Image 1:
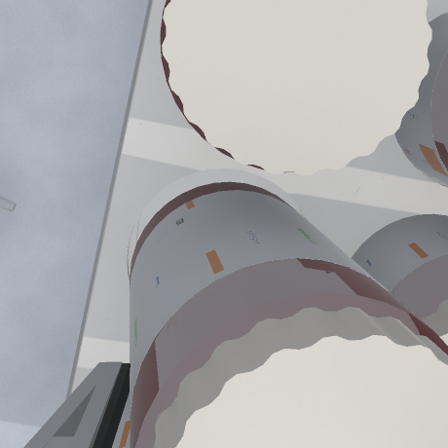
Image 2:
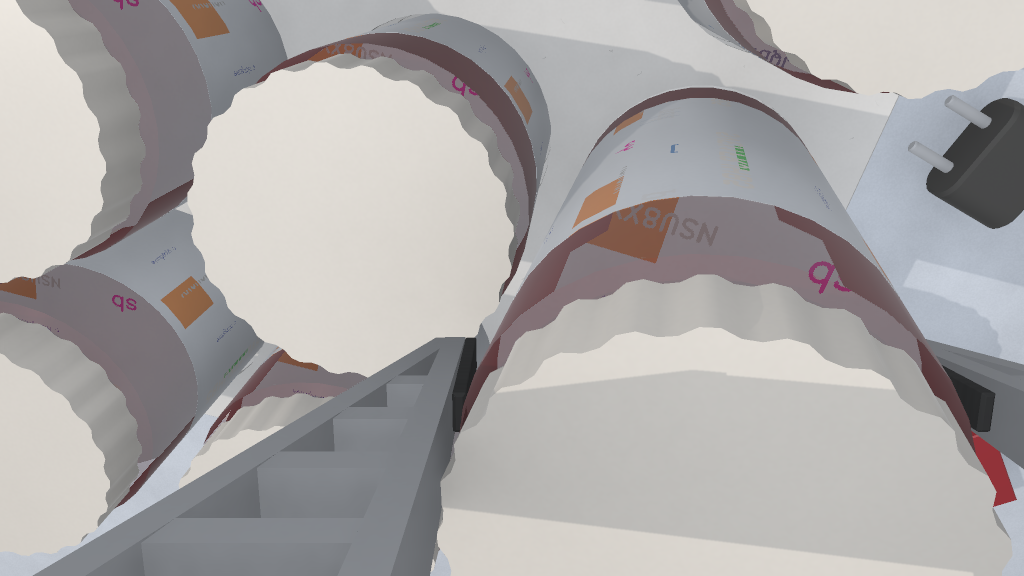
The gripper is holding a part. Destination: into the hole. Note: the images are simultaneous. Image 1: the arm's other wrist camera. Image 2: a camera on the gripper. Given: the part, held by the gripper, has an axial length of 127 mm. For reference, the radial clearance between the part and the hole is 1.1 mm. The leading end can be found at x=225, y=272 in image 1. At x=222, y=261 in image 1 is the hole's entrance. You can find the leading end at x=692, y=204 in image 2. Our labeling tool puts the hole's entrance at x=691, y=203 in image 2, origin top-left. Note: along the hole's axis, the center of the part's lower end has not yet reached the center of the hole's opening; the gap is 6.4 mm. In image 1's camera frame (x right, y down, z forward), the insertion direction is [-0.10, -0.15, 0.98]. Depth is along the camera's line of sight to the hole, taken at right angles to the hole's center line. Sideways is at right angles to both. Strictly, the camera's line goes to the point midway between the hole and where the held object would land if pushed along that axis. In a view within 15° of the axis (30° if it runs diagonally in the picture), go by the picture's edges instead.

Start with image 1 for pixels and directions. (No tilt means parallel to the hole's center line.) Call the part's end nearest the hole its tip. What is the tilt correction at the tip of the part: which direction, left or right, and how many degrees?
Right, 7°
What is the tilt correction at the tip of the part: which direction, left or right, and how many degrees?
Right, 7°
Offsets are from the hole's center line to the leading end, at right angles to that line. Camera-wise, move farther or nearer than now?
Nearer
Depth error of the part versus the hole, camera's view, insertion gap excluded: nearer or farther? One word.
farther
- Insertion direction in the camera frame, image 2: [0.10, -0.41, 0.91]
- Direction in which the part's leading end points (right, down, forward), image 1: [-0.22, -0.14, 0.97]
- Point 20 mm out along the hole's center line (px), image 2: x=702, y=228
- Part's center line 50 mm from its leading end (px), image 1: x=251, y=329
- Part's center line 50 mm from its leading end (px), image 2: x=693, y=279
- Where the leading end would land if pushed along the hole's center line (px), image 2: x=689, y=196
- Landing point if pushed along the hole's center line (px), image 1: x=225, y=267
